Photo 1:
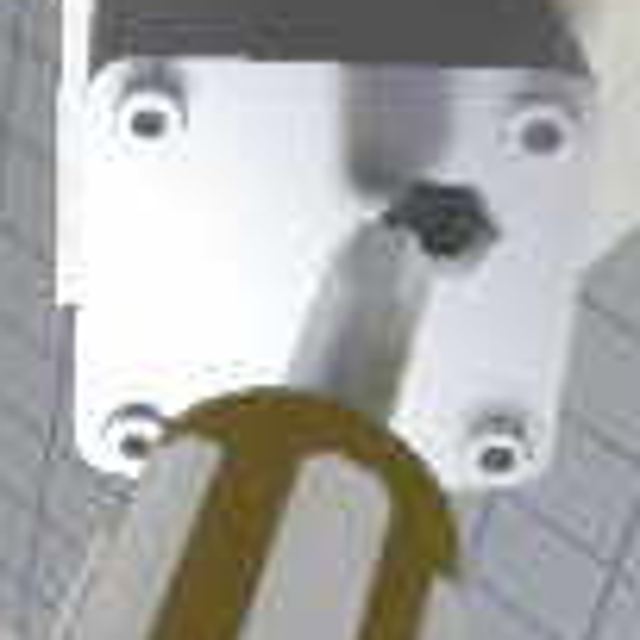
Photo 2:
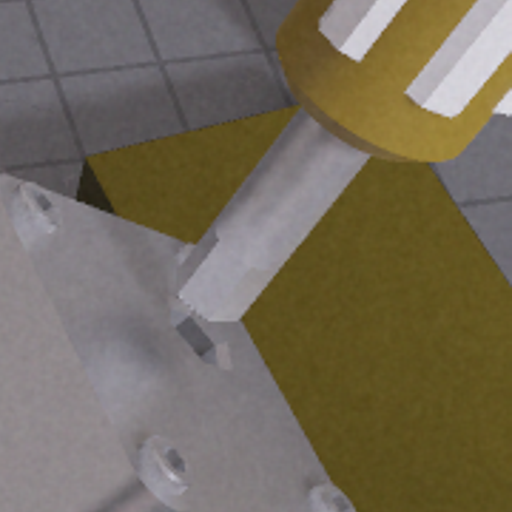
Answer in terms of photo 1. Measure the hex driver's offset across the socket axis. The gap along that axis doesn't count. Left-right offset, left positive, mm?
5 mm
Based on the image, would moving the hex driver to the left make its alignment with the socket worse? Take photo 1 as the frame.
Yes
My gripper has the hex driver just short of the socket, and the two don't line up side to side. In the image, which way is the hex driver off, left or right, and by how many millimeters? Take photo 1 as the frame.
Left, 5 mm
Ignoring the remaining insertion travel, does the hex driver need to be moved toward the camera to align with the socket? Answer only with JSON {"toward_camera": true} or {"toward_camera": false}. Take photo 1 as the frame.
{"toward_camera": false}
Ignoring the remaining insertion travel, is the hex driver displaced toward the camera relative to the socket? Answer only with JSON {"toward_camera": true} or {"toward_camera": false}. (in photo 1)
{"toward_camera": true}
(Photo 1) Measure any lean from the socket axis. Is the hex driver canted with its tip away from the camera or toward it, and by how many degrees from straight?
Tip away from the camera, 8°
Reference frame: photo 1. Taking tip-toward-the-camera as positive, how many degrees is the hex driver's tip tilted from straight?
-8 degrees
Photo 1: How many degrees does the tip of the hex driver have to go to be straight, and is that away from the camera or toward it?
8°, toward the camera
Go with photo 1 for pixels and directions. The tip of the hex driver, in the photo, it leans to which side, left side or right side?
right
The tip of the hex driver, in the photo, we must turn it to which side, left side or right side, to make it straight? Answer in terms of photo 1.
left
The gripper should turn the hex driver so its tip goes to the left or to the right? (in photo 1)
So the tip goes to the left.
